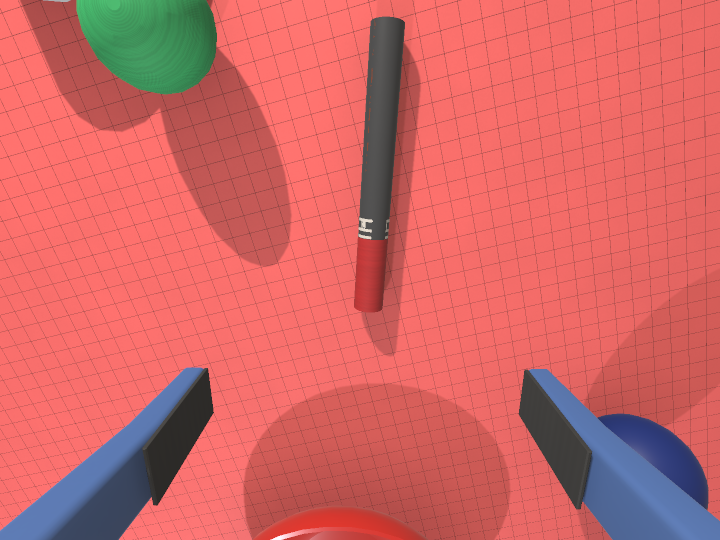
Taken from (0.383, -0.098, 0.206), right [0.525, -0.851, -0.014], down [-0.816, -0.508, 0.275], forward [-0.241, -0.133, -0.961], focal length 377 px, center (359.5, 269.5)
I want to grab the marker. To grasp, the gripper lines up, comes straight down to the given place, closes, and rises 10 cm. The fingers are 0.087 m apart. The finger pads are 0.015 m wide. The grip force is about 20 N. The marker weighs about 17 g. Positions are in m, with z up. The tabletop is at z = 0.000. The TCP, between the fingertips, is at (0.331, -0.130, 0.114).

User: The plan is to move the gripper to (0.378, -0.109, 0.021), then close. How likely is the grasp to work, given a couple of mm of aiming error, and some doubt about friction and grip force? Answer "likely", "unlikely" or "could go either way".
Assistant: unlikely

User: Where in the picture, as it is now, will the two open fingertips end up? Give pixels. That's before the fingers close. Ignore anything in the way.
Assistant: (290, 184) and (471, 183)
